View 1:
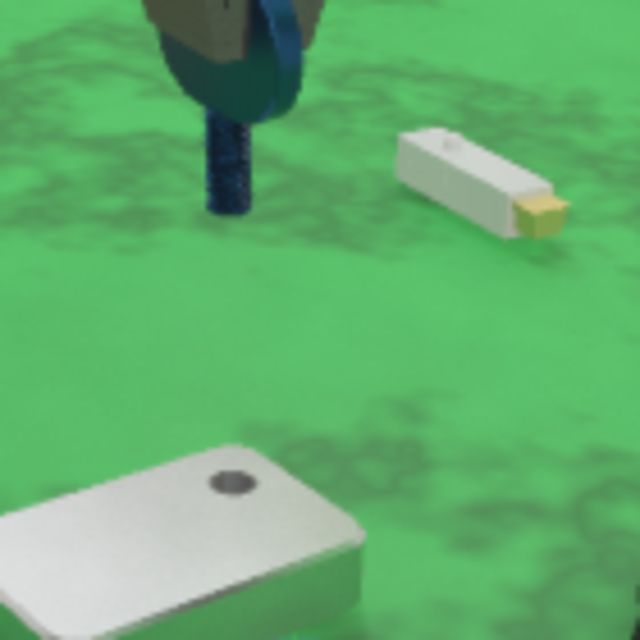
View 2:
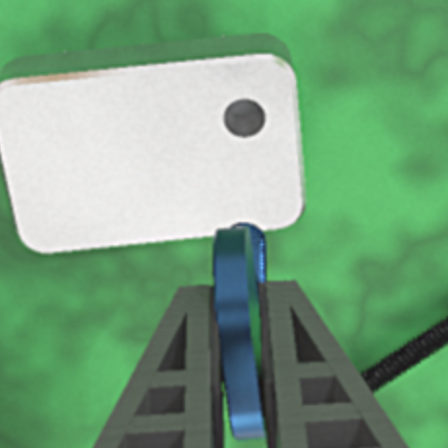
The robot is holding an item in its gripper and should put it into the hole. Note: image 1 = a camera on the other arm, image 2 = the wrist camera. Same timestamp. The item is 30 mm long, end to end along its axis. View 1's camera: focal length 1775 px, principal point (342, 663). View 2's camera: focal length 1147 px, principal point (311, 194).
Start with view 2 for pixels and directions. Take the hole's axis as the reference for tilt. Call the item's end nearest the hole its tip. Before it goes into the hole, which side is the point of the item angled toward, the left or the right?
It's angled toward the right.
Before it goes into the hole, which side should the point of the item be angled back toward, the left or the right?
It should be angled back toward the left.
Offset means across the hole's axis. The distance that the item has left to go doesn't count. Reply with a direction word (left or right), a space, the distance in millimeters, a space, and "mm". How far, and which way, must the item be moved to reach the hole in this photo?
right 1.2 mm
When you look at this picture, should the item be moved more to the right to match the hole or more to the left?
right
